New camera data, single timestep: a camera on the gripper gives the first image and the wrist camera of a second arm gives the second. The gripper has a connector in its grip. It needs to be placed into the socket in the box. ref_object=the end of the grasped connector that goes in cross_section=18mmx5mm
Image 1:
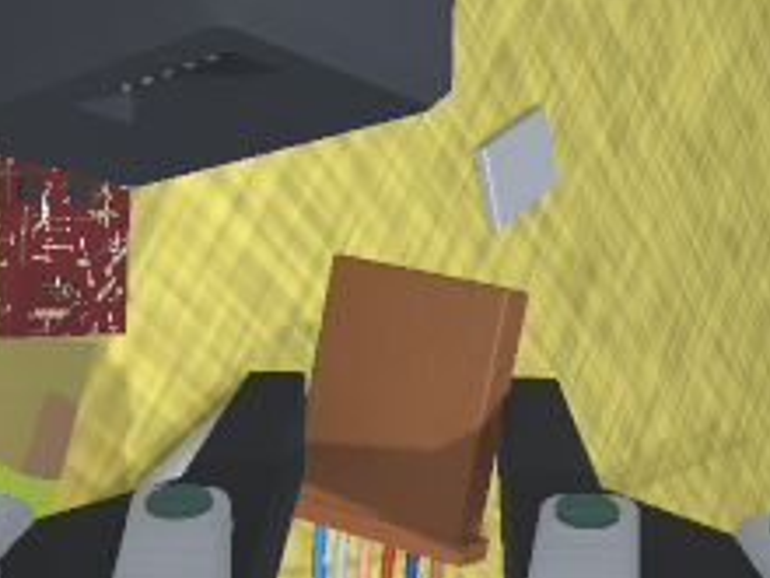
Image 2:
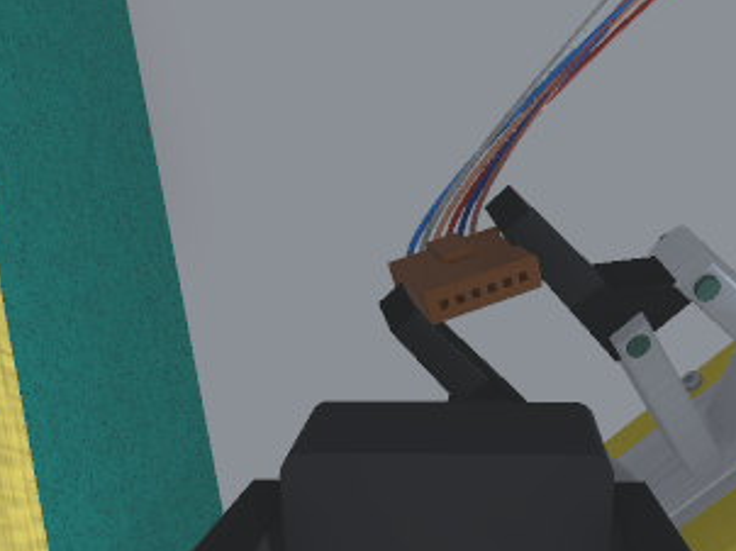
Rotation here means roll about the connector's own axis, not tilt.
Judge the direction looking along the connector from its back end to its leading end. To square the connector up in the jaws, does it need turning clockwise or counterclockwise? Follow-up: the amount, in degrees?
26° clockwise

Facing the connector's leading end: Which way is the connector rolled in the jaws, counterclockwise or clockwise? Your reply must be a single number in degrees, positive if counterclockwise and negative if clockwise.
-26

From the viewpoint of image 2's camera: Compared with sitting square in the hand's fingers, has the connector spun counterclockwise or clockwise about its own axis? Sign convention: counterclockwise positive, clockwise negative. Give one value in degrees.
-26
